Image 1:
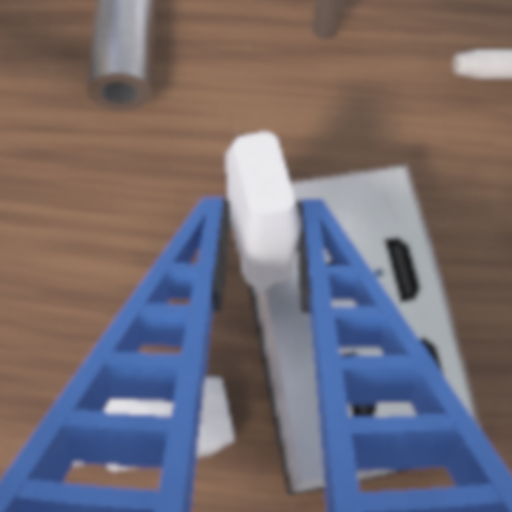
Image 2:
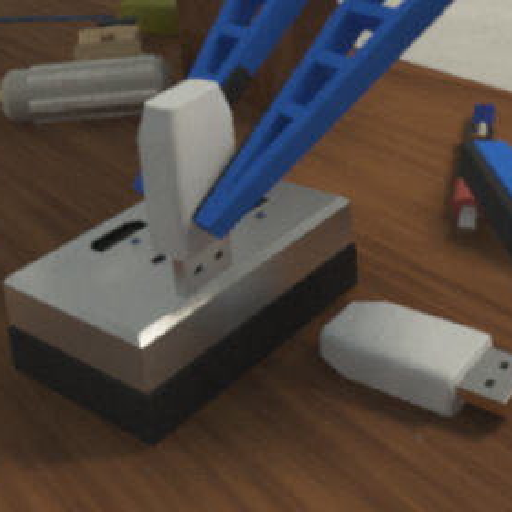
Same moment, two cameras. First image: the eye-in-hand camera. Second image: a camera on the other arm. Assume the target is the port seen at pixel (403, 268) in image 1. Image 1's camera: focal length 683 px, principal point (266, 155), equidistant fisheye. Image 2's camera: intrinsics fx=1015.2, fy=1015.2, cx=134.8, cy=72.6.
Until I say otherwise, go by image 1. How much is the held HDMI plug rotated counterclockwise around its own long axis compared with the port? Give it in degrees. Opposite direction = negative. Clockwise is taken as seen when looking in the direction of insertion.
3.4
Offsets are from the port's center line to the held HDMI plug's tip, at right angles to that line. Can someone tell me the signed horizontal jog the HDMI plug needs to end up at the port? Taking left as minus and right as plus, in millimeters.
+29 mm
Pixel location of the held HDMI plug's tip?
(259, 257)
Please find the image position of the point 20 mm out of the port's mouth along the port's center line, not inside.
(425, 231)
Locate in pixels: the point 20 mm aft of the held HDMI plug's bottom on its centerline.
(261, 217)
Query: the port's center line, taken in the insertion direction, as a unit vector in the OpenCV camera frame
[-0.03, 0.49, 0.87]
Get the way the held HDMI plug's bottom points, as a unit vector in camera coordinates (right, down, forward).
[-0.03, 0.49, 0.87]
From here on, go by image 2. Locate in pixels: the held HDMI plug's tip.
(201, 279)
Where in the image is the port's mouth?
(117, 235)
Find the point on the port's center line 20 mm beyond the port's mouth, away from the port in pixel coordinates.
(106, 148)
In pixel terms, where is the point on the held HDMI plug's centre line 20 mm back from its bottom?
(191, 182)
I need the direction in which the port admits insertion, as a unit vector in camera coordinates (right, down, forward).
[0.11, 0.94, 0.32]
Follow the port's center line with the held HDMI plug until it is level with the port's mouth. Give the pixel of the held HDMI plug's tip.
(202, 291)
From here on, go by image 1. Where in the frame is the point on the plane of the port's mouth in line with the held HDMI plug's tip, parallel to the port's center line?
(259, 261)
